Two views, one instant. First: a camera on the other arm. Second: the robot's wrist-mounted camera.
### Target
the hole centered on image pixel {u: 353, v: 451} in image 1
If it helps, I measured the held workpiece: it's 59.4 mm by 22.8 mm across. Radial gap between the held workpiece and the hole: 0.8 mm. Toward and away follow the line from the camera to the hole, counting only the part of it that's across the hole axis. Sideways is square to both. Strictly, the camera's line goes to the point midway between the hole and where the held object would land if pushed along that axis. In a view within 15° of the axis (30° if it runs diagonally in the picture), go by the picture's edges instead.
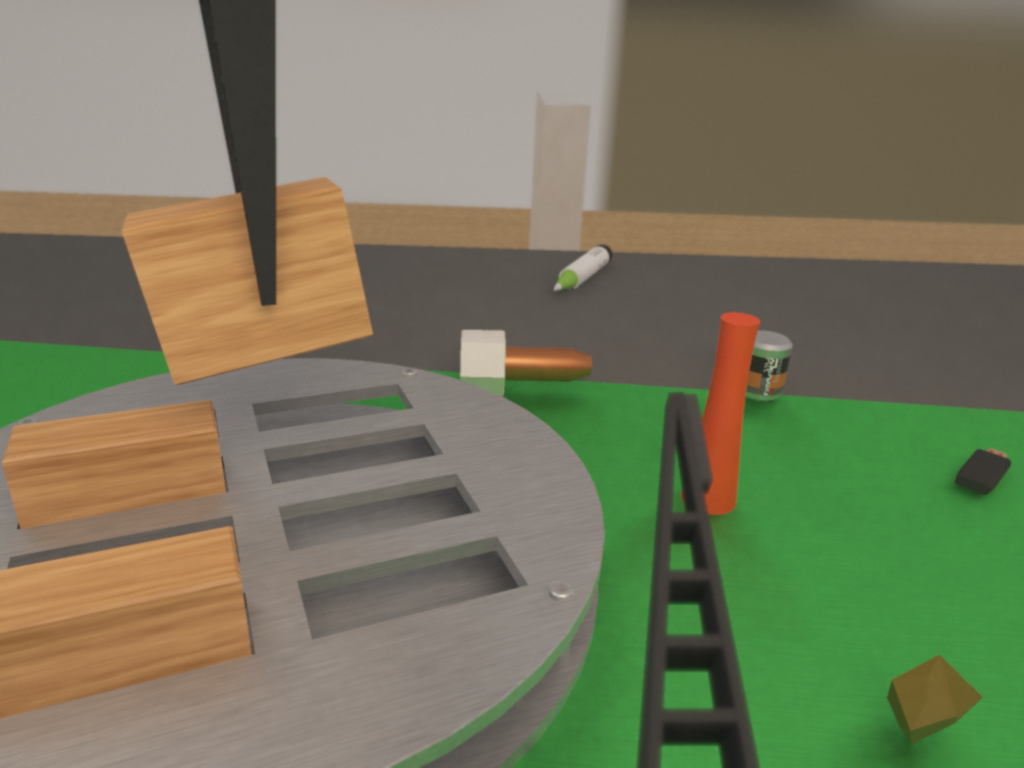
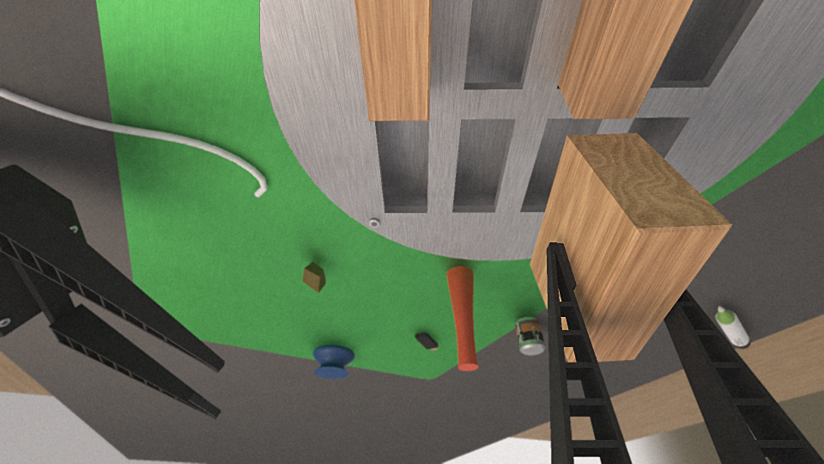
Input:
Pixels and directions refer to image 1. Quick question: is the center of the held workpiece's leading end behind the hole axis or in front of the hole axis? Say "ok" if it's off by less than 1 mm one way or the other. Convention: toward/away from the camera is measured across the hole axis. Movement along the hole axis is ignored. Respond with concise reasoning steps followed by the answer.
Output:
Image 1: leading end at [273, 348], hole at [353, 451]
Image 2: leading end at [575, 206], hole at [556, 170]
Let g be the gap along the axis, d the offset away from image 1's camera, and s the offset to the right in image 1
s ≈ -23.6 mm
In image 1 it looks 34.1 mm out along the axis: 0.86 g + 0.51 d + 0.02 s = 34.1
In image 2 it looks 2.1 mm across the axis (right is positive): 0.8 d - 0.6 s = 2.1
Solving: g = 49.1 mm, d = -15.1 mm
Answer: in front
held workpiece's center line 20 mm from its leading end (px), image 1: [257, 288]
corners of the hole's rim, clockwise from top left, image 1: [263, 449], [424, 423], [443, 454], [272, 484]
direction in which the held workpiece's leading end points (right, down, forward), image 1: [0.12, 0.89, 0.43]
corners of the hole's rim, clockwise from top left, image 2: [547, 118], [603, 118], [563, 211], [519, 212]
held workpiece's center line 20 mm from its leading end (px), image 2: [597, 243]
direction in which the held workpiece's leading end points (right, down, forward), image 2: [-0.06, -0.67, 0.74]
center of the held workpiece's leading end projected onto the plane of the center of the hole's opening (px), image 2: [546, 128]
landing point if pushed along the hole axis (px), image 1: [287, 480]
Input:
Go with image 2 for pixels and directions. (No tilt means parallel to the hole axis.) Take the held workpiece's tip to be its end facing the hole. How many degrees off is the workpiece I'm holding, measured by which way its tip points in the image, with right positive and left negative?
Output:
-7°
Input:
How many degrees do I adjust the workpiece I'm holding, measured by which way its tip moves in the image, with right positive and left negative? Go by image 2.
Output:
7°
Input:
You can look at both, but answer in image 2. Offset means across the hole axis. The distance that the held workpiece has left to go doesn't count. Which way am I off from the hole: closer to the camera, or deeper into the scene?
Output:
Closer to the camera.
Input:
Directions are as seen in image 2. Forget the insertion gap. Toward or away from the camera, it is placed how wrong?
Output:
Too much toward the camera
